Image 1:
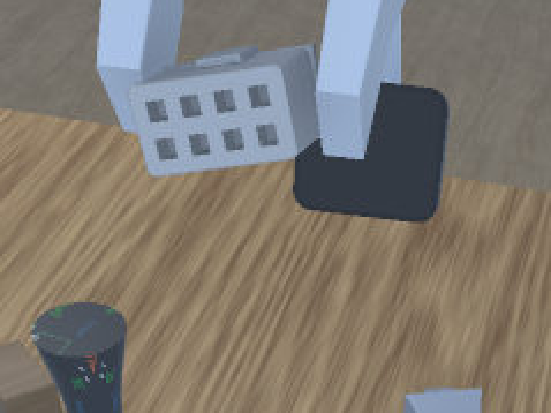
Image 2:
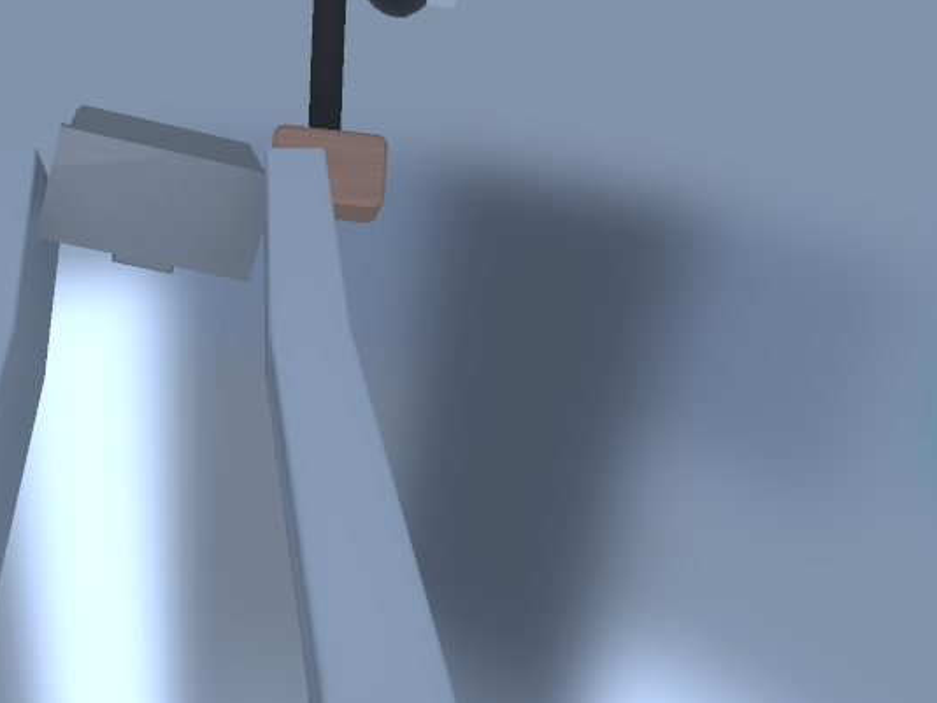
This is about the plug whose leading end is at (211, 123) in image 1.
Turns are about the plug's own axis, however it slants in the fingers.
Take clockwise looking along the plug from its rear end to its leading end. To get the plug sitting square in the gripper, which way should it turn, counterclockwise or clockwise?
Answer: Counterclockwise
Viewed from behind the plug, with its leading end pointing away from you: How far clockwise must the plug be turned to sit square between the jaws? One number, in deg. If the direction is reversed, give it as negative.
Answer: -15
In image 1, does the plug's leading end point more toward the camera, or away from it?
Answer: Toward
